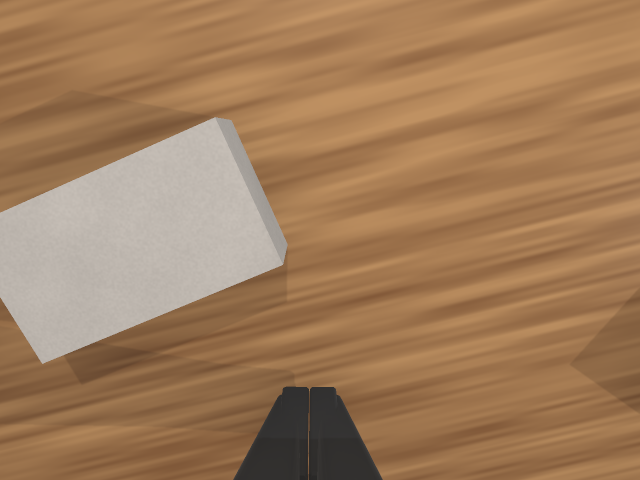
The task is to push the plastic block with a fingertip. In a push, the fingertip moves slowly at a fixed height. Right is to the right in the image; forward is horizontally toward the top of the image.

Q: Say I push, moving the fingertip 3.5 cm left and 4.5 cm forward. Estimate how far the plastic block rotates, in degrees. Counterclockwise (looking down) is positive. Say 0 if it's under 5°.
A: 0
